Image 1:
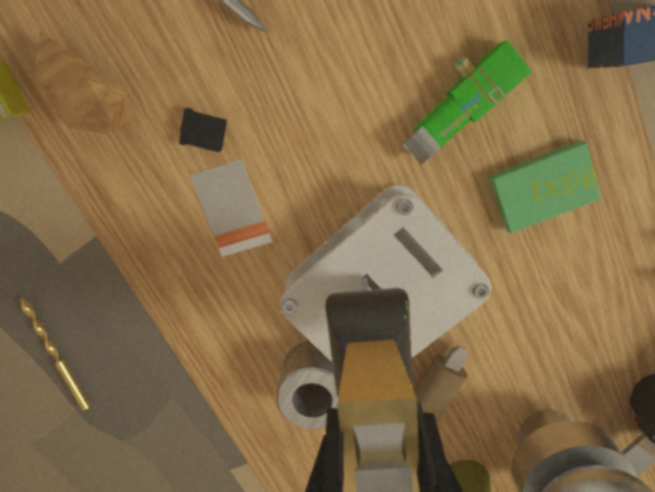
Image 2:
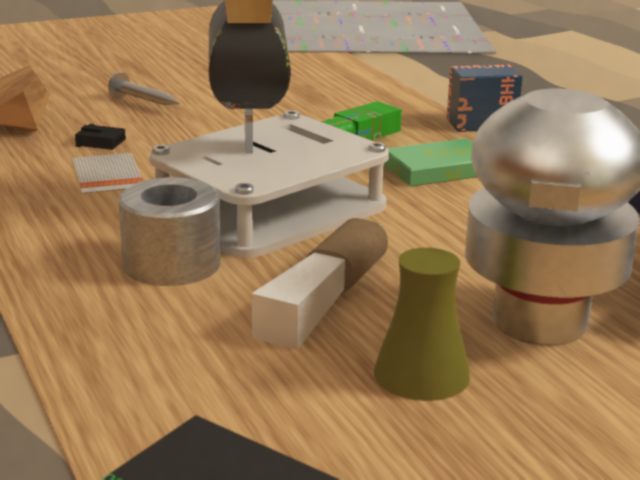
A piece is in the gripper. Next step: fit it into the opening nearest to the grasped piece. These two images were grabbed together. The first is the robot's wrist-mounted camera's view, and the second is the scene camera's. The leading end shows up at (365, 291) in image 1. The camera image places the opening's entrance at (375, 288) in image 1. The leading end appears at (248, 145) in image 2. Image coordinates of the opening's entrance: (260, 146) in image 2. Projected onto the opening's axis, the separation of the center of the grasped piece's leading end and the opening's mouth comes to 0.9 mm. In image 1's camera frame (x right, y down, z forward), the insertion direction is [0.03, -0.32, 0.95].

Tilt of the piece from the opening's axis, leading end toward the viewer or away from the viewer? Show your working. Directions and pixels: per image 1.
Leading end at (365, 291)
50 mm back along its center line: (373, 374)
If it were straight, that would be at (372, 357)
The difference has a component of 16.9 px away from the viewer
At about 2.84 px/mm, that's 16.9 / 2.84 = 6.0 mm
Its tail end leans asin(6.0 / 50) = 7° that way, so its leading end points toward the viewer
So: toward
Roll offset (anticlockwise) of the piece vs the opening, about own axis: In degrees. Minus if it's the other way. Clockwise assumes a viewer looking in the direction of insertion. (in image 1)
-37
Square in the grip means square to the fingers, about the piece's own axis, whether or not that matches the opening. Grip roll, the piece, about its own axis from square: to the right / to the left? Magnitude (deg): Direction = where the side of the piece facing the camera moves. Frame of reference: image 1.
9° left
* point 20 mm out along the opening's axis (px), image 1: (379, 310)
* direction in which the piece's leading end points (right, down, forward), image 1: [0.02, -0.43, 0.90]
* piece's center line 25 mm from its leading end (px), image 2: (248, 80)
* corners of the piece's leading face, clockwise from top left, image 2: (244, 137), (251, 136), (253, 153), (246, 153)
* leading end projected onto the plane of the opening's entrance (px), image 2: (248, 147)
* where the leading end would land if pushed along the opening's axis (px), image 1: (365, 290)
